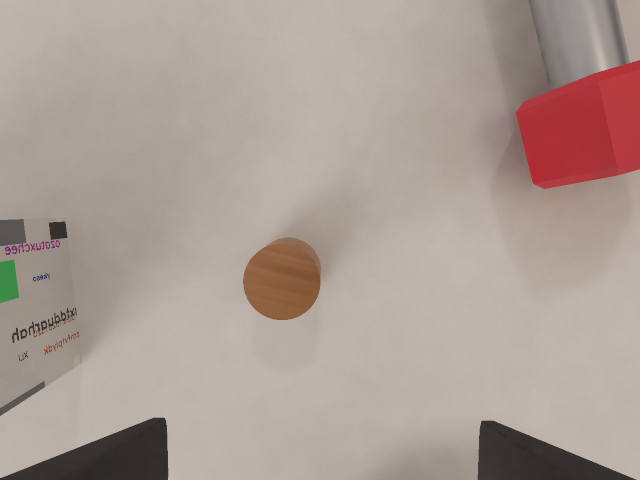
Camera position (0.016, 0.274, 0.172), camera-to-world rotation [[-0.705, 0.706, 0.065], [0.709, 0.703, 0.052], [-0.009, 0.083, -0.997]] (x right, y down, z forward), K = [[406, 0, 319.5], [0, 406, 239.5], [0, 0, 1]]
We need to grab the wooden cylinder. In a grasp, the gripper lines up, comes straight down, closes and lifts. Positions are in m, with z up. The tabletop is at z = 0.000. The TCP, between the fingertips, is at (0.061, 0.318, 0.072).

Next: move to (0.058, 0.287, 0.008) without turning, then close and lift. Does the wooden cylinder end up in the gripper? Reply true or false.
true

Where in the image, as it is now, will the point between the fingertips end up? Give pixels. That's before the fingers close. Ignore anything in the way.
(274, 301)

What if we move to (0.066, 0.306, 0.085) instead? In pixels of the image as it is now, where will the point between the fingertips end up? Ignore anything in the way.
(268, 462)
